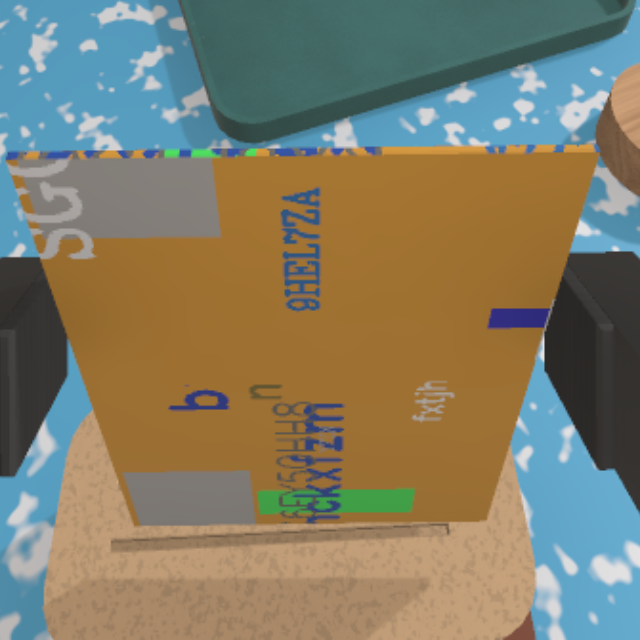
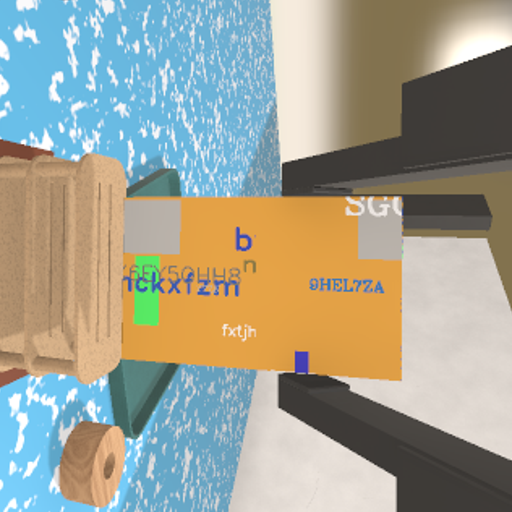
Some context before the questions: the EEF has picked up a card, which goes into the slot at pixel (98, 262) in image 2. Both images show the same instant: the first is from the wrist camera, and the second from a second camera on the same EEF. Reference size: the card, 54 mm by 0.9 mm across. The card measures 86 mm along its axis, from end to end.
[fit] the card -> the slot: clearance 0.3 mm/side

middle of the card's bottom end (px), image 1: [310, 520]
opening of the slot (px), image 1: [280, 537]
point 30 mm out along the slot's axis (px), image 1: [275, 486]
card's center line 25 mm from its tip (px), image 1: [308, 448]
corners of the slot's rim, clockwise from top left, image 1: [116, 540], [441, 523], [443, 534], [115, 551]
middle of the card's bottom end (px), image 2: [122, 277]
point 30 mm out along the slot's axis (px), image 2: [182, 266]
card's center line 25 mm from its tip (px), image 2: [196, 280]
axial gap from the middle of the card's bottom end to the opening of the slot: 9.1 mm
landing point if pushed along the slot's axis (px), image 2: [98, 276]
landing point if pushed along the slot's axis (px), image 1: [310, 534]

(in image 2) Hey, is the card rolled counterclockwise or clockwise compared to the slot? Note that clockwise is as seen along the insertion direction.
clockwise

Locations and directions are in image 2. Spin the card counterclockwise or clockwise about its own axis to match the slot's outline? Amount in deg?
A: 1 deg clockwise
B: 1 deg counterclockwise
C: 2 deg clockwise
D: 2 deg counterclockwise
D

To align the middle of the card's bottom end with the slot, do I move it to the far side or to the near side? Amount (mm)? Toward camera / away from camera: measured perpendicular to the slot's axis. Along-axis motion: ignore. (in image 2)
near side, 0.7 mm

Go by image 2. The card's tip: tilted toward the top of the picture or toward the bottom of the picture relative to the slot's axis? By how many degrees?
down, 1 deg

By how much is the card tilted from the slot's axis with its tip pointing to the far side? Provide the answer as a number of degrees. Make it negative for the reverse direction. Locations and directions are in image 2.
-7

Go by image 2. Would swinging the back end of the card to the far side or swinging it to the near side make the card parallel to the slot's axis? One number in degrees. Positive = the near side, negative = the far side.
7
